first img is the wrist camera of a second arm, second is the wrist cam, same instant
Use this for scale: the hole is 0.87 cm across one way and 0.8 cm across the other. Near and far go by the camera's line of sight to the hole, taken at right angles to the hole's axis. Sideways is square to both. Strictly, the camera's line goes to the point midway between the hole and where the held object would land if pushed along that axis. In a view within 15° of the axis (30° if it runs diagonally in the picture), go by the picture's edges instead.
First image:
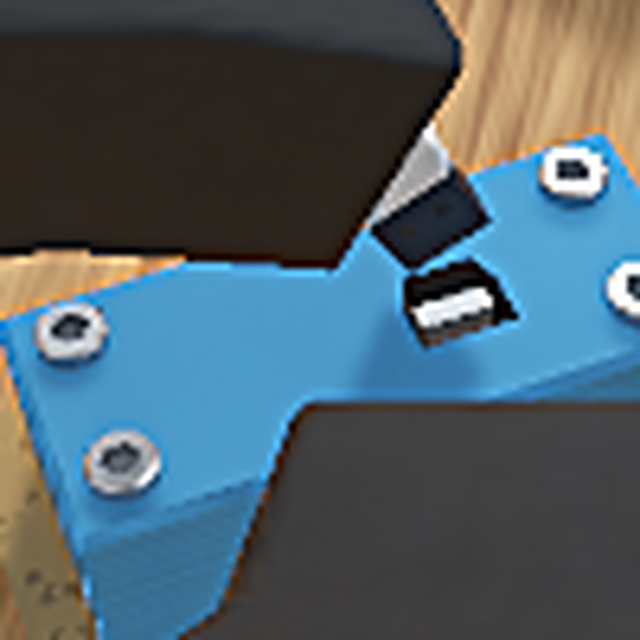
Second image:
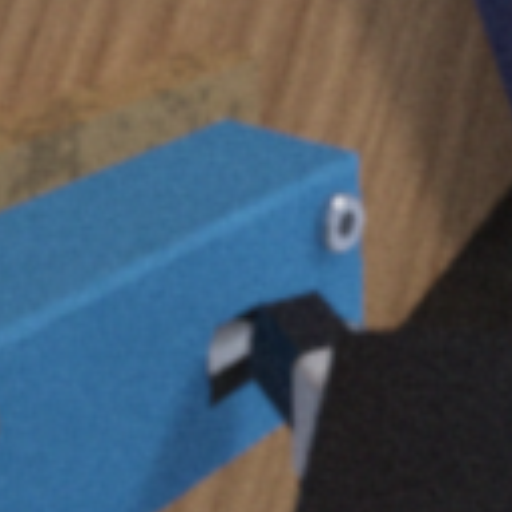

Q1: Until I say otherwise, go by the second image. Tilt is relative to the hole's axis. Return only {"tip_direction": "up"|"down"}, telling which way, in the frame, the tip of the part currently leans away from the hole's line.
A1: {"tip_direction": "up"}
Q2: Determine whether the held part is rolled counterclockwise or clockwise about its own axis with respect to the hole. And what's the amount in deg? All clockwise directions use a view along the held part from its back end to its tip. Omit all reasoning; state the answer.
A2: 0°
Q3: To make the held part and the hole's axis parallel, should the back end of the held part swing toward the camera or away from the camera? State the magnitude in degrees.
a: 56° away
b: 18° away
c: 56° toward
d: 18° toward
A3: b
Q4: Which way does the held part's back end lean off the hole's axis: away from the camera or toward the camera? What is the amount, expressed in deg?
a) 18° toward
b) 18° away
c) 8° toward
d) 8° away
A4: a
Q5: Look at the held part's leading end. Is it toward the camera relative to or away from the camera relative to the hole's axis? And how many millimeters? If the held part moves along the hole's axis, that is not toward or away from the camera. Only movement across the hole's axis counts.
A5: 2.3 mm toward
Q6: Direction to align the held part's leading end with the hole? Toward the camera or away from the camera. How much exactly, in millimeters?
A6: 2.3 mm away
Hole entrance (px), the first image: (453, 300)
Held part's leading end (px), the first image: (435, 217)
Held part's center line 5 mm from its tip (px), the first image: (411, 191)
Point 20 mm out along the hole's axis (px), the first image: (445, 134)
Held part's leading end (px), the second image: (288, 329)
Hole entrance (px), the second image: (239, 352)
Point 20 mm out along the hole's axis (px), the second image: (409, 415)
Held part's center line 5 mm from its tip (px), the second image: (310, 357)
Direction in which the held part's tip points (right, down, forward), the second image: [-0.52, -0.37, 0.77]
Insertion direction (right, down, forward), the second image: [-0.84, -0.18, 0.52]
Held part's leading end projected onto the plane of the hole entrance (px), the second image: (239, 311)
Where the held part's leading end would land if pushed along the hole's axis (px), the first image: (438, 264)
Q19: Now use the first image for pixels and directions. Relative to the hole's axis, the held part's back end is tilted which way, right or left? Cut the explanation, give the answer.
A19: Left
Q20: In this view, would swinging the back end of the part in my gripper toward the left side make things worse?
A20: Yes
